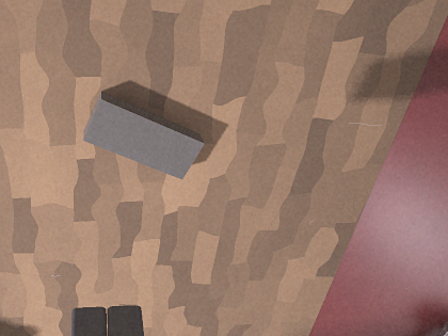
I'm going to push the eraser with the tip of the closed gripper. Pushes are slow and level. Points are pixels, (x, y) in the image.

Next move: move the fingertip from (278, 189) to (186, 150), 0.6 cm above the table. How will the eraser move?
It slides along with almost no turn.
